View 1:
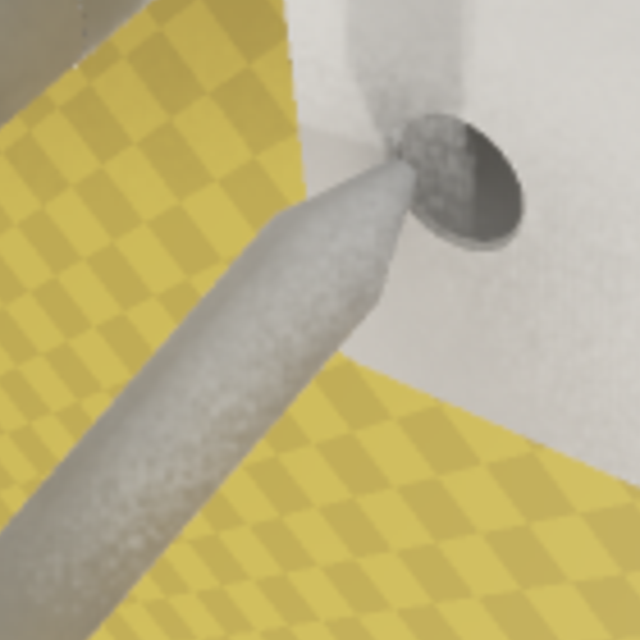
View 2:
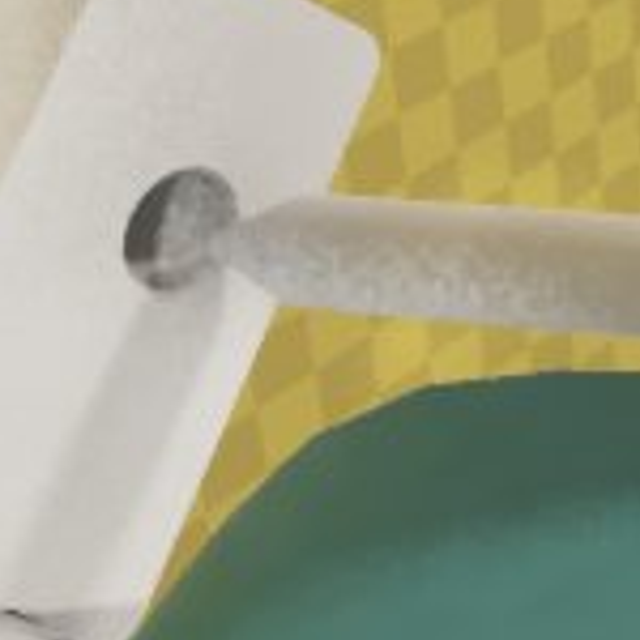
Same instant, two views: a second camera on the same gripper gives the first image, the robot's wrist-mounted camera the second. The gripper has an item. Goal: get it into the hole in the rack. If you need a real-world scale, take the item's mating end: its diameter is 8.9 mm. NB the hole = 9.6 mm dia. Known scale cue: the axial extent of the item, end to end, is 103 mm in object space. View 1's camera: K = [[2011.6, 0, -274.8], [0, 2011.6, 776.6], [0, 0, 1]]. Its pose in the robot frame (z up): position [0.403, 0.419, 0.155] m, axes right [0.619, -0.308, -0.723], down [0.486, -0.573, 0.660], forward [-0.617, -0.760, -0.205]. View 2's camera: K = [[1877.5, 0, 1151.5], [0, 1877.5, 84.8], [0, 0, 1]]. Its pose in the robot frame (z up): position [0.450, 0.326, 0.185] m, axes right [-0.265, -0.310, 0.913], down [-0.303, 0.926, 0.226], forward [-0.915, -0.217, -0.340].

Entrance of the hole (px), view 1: [454, 183]
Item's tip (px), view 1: [402, 170]
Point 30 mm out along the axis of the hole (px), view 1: [135, 477]
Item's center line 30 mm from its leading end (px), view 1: [105, 514]
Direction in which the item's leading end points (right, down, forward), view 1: [0.65, -0.75, 0.04]
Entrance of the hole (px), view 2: [182, 232]
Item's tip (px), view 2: [220, 243]
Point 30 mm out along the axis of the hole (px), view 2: [489, 337]
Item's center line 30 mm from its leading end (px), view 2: [550, 269]
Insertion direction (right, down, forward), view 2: [-0.91, -0.23, 0.34]
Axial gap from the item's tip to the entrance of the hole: 0.4 mm
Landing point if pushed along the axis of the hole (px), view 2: [217, 242]
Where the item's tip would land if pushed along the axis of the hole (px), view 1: [406, 166]
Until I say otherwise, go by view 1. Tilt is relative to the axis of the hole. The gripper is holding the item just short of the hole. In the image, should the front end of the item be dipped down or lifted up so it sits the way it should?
down
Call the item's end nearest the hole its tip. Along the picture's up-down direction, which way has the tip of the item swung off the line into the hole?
Upward
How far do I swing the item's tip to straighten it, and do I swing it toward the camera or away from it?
9°, away from the camera
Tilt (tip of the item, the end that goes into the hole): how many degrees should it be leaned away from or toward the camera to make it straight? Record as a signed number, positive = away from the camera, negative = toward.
9°
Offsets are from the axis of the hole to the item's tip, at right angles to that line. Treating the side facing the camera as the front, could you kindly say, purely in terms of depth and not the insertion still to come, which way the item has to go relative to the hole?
Toward the front
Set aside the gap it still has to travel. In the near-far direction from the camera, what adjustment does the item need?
Move it nearer the camera.
